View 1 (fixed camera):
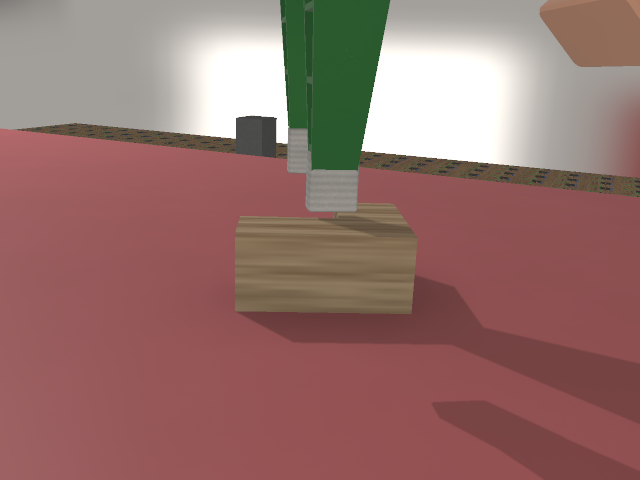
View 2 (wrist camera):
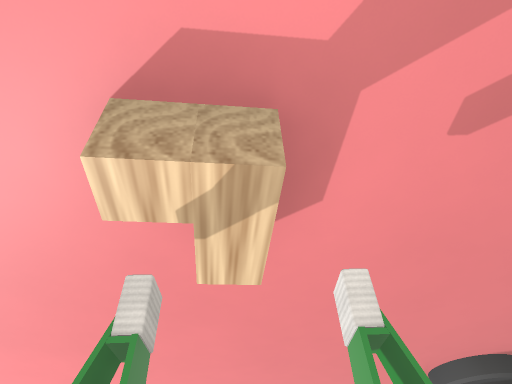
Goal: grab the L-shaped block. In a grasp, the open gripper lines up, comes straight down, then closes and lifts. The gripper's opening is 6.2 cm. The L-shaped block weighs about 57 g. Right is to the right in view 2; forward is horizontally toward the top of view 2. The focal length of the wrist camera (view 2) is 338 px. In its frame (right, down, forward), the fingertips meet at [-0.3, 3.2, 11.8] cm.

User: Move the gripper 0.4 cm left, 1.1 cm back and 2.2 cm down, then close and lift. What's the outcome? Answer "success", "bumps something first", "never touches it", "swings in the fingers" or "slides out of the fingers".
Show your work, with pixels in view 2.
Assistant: Open fingertips: [162, 252] and [311, 248]
Their height above the table: 2.7 cm
Way in: clear.
The fingers overlap it by 0.5 cm from their tips.
Width at the pads: 2.8 cm
Once gripped, the pads press on it head-on.
Weight: about 57 g
Center of mass: [211, 192], 2.5 cm horizontally from the middle of where it's gripped
The pads can hold that.
Answer: success

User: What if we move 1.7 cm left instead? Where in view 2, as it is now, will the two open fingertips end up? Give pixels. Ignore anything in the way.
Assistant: [107, 287] and [286, 282]
